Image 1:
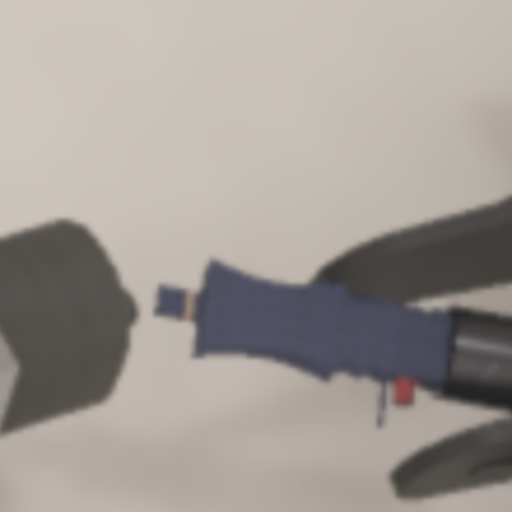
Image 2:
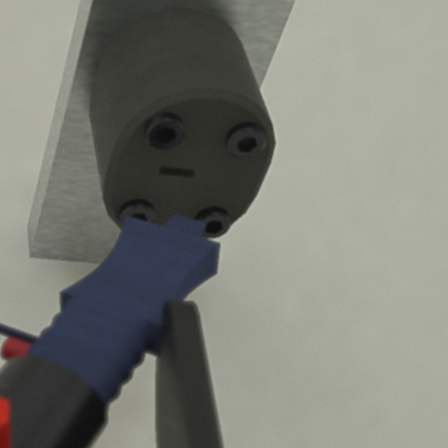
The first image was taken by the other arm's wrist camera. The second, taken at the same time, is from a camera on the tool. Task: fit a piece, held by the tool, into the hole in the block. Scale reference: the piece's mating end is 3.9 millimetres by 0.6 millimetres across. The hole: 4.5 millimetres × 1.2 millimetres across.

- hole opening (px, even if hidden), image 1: (91, 319)
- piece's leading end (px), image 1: (156, 299)
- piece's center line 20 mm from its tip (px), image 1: (336, 332)
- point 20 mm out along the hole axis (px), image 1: (247, 271)
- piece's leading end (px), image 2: (189, 220)
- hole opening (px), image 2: (177, 173)
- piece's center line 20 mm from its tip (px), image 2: (109, 323)
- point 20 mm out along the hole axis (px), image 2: (208, 297)
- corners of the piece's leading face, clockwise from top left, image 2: (173, 213), (206, 222), (205, 227), (173, 218)
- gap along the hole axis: 0.0082 m
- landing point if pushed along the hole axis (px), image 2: (177, 173)
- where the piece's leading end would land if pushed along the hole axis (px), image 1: (91, 319)
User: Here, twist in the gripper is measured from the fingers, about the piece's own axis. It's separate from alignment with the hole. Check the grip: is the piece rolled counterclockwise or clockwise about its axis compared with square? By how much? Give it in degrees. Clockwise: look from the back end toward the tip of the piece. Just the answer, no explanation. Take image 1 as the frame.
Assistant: 2° counterclockwise
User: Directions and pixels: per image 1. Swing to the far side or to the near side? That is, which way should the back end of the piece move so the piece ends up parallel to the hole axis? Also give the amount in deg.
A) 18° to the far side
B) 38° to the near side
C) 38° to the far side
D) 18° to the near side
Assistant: A
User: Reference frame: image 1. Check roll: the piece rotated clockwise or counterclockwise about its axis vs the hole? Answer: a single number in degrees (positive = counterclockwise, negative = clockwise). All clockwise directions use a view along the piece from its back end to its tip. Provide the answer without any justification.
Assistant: 13
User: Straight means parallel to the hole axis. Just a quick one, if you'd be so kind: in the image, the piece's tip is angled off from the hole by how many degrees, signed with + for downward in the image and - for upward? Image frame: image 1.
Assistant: -29°
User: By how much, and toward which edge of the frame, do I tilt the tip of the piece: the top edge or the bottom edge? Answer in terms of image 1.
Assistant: 29° toward the bottom edge
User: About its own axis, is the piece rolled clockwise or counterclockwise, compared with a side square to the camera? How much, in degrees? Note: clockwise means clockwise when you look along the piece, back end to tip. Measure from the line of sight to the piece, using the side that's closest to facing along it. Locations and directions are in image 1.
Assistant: Can't tell exactly from this view: somewhere between 47° clockwise and 15° counterclockwise. I'd look again from closer, or from another side.
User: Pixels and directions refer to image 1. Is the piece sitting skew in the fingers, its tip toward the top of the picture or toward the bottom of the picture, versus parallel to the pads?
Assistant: up
